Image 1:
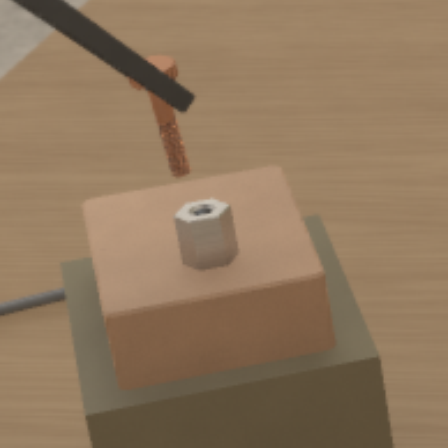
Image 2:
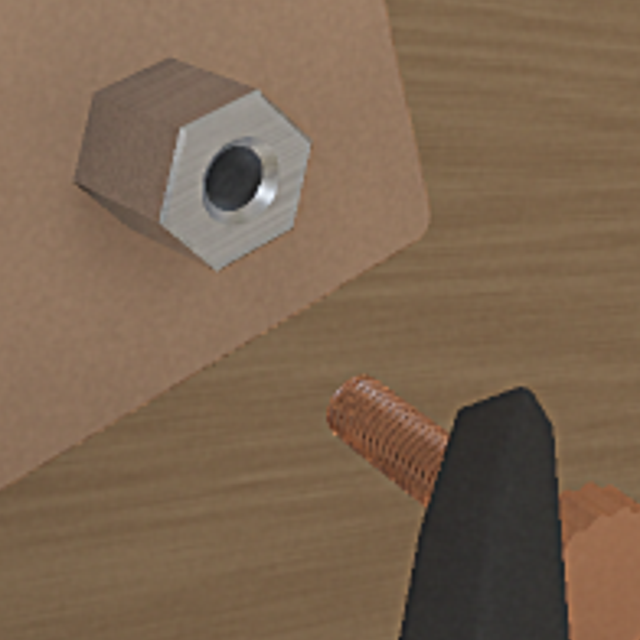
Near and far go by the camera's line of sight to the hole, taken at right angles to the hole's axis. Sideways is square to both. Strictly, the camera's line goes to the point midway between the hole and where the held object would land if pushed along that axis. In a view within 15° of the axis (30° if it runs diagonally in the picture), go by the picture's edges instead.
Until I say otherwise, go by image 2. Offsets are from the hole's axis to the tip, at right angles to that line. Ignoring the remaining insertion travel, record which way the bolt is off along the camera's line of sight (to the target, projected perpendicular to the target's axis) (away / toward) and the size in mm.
Away, 7.1 mm
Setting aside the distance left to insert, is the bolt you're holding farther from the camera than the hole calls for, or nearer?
Farther
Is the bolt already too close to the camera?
No
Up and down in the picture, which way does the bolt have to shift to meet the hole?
Up
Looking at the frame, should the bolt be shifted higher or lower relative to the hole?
Higher
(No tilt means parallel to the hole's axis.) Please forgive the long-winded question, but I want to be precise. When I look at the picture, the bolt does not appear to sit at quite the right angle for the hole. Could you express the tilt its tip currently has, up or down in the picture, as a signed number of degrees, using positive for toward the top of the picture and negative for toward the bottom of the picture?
+6°
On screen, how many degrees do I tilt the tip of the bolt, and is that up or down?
6°, down
